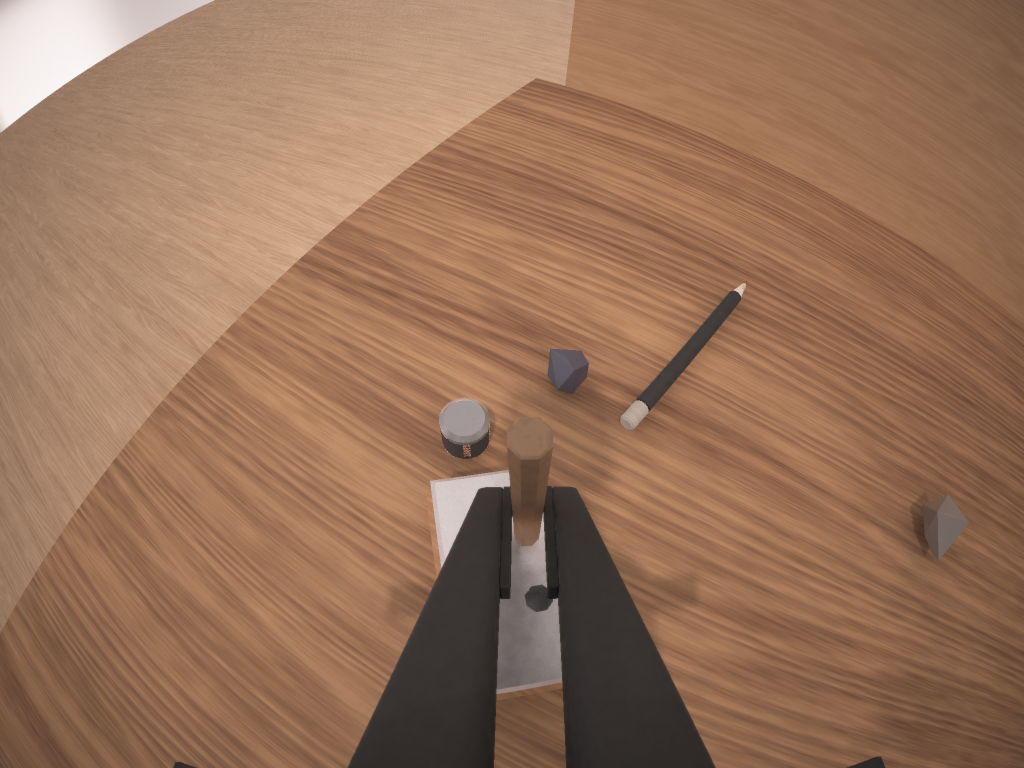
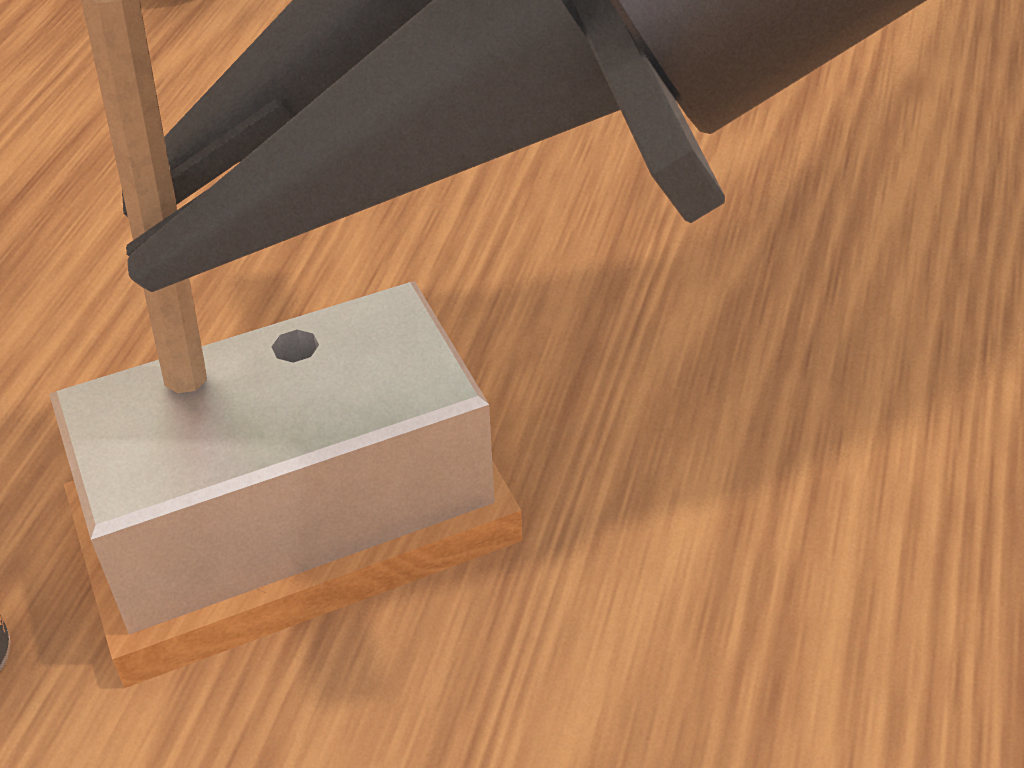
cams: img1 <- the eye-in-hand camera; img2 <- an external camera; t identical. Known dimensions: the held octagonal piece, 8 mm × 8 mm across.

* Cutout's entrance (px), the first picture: (538, 598)
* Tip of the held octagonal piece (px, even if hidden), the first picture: (526, 534)
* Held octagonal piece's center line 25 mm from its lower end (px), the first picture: (527, 517)
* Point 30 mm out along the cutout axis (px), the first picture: (549, 583)
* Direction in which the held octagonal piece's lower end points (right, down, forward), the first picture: [0.02, 0.48, 0.88]
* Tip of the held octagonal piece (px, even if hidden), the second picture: (185, 378)
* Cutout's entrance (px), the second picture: (295, 345)
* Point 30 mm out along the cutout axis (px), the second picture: (271, 226)
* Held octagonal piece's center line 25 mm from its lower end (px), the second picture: (167, 284)
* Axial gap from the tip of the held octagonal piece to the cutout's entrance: 0.5 mm
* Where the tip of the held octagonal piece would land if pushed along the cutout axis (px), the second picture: (185, 379)
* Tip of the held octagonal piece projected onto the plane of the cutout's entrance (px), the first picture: (526, 534)
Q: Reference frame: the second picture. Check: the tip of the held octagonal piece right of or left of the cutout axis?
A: Left
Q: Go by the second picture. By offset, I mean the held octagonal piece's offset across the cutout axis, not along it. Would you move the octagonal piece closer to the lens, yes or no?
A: No
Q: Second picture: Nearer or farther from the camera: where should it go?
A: farther
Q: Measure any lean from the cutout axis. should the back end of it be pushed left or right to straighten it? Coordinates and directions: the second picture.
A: left
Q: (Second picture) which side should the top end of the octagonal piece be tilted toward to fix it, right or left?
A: left
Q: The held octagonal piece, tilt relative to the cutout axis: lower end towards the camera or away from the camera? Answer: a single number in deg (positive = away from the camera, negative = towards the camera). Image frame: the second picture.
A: 4
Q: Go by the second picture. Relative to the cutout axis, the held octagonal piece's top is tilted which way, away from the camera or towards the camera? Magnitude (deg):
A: 4° towards
